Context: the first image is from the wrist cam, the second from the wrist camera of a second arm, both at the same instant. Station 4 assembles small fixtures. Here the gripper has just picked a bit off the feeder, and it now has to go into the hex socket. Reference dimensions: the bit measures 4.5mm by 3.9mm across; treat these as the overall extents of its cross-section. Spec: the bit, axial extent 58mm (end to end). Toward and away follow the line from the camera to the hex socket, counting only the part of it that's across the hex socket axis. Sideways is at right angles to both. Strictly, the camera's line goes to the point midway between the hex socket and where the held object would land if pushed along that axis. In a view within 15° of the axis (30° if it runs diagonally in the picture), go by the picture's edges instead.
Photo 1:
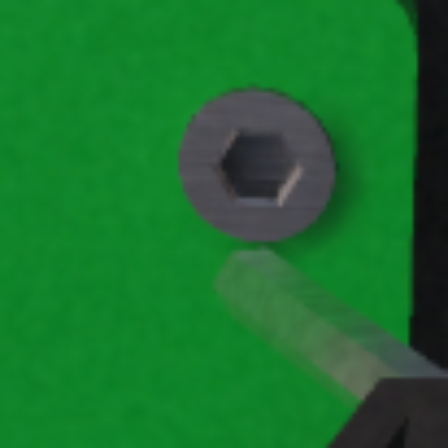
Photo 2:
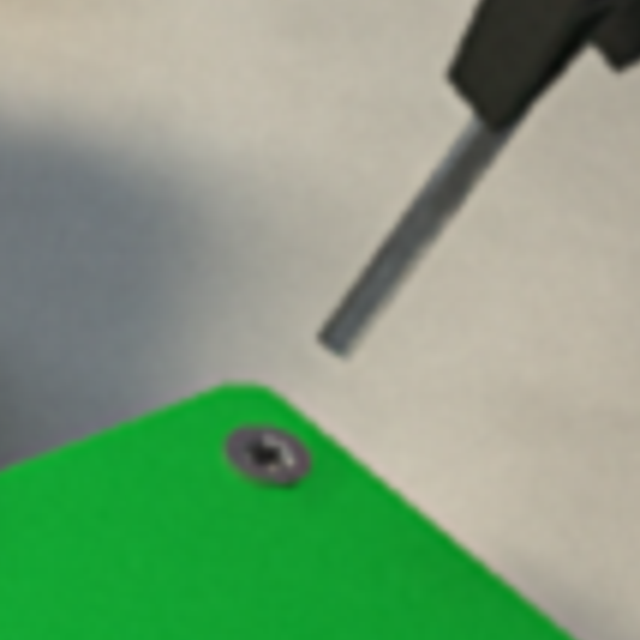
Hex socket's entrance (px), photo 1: [256, 167]
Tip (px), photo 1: [247, 281]
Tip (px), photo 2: [332, 349]
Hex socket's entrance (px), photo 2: [268, 452]
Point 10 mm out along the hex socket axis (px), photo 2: [292, 385]
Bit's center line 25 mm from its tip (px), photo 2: [475, 150]
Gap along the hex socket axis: 16.7 mm
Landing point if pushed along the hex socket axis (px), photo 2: [288, 464]
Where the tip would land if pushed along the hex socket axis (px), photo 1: [268, 208]

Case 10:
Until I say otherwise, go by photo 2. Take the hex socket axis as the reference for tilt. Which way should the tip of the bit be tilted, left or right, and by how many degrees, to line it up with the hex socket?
Right, 15 degrees

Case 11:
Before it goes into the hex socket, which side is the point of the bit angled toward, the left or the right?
It's angled toward the left.

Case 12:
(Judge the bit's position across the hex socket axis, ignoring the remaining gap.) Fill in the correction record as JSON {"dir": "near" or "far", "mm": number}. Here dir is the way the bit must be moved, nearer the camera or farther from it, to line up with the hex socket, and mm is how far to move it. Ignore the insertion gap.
{"dir": "far", "mm": 0.9}

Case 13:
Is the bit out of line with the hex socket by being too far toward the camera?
Yes

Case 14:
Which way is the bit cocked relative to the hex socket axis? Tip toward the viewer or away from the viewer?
Toward

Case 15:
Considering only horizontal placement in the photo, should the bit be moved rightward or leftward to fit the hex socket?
It should be moved leftward.

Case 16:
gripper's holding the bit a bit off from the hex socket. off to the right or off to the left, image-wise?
to the right
